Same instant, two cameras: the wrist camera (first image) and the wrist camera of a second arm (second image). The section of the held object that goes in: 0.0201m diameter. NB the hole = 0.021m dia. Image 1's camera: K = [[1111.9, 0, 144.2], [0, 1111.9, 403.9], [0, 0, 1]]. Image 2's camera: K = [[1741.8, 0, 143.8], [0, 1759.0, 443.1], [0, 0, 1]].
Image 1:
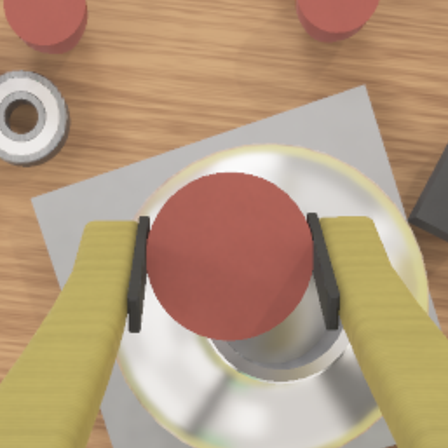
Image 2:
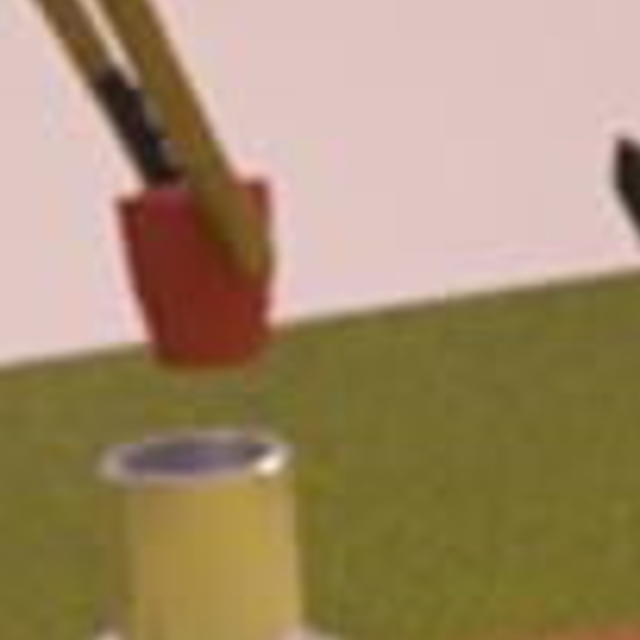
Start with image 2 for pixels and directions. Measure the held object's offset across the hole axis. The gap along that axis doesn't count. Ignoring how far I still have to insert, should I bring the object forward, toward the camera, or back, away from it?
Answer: I should bring it forward.

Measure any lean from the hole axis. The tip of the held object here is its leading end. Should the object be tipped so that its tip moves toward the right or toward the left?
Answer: Its tip should move toward the left.

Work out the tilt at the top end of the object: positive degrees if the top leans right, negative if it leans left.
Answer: -2°

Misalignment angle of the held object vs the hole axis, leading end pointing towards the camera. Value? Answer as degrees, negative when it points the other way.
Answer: 0

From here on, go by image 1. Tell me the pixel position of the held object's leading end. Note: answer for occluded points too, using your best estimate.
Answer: (226, 260)

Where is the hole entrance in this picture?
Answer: (281, 303)

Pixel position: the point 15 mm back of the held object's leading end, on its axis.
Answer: (228, 258)

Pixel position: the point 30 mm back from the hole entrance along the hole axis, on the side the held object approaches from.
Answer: (296, 300)

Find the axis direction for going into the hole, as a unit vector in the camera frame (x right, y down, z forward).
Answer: [0.05, -0.08, 1.00]

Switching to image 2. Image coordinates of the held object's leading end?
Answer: (212, 358)

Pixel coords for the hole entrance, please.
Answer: (193, 455)

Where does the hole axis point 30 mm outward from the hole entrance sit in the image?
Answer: (172, 229)

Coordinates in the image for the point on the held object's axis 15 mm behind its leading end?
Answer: (199, 249)

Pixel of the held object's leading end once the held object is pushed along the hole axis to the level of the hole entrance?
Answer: (219, 435)

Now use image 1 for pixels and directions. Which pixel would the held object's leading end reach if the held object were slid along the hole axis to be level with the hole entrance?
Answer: (225, 263)

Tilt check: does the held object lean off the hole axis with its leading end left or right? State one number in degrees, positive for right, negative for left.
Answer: 0

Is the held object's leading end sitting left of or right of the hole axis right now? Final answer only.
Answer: Left
